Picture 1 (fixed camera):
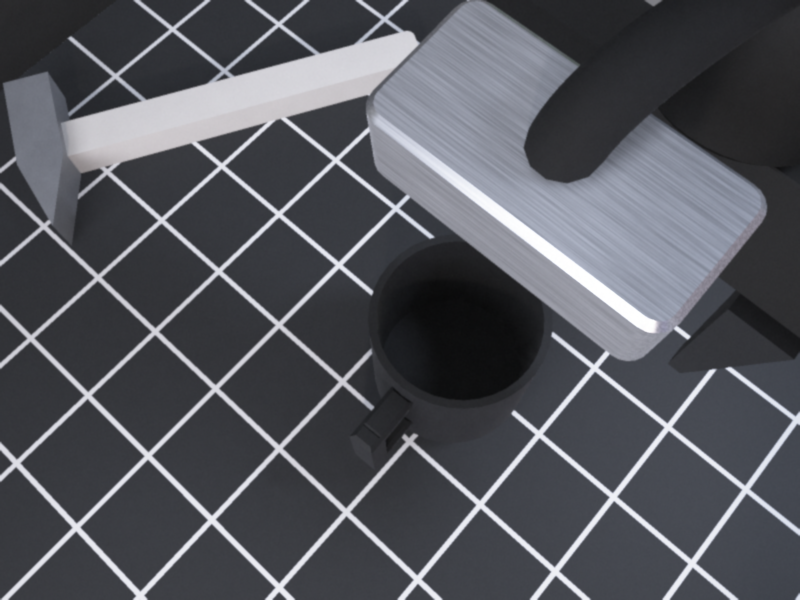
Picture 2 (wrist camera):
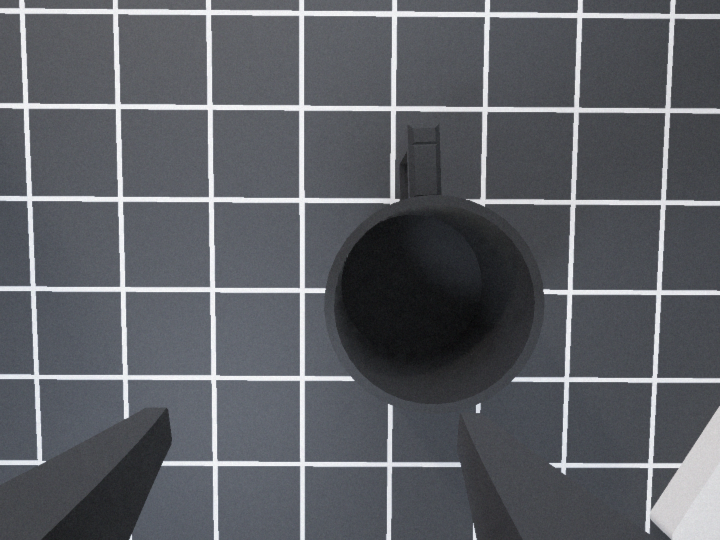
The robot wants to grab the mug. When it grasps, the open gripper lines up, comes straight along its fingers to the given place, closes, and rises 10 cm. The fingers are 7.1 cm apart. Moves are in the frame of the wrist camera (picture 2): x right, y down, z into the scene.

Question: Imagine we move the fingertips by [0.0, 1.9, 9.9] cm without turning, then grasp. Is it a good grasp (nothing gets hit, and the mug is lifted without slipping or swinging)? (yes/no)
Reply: no

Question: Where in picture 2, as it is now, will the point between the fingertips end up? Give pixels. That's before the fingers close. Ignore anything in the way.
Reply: [334, 397]

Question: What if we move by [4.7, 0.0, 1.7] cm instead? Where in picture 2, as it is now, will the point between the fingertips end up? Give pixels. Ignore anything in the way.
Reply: [485, 406]

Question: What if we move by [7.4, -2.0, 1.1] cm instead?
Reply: [591, 338]

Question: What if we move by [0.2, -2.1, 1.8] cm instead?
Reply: [326, 333]

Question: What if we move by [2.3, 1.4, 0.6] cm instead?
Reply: [405, 476]
